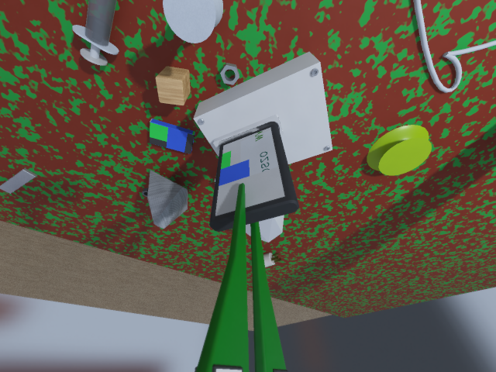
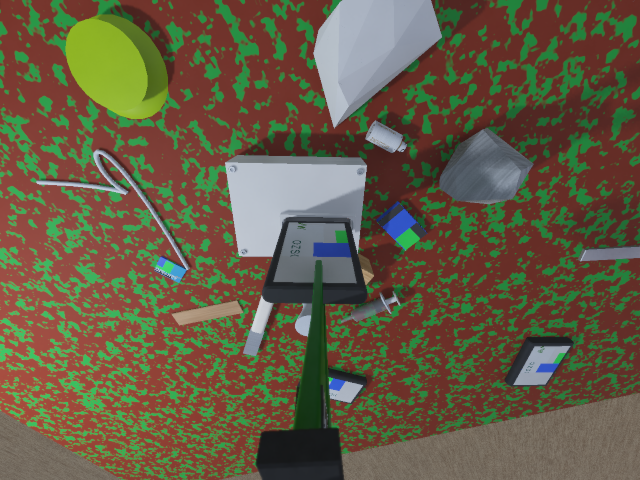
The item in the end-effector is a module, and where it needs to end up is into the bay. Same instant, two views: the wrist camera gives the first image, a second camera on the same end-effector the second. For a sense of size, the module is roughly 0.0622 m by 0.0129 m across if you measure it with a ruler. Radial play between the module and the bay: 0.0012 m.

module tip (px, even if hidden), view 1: (248, 139)
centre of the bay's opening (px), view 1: (247, 138)
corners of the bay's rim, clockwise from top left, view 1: (216, 143), (276, 119), (280, 133), (223, 154)
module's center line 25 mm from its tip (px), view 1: (249, 154)
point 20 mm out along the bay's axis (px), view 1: (248, 149)
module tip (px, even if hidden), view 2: (316, 227)
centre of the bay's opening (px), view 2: (317, 225)
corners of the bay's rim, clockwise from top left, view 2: (282, 217), (353, 218), (351, 233), (283, 232)
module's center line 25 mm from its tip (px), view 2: (316, 240)
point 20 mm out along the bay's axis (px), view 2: (317, 235)
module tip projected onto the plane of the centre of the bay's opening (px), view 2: (316, 225)
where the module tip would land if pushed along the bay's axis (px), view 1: (248, 137)

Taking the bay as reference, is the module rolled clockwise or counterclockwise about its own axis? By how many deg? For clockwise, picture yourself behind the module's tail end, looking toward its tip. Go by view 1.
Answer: 0°

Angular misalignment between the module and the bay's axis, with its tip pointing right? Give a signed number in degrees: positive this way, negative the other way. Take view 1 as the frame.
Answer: 0

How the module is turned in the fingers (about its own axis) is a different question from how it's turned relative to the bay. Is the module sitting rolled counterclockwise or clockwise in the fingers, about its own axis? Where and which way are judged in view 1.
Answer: clockwise

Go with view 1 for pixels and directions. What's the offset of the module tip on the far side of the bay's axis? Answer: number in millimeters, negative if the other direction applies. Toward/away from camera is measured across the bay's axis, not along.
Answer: -0.8
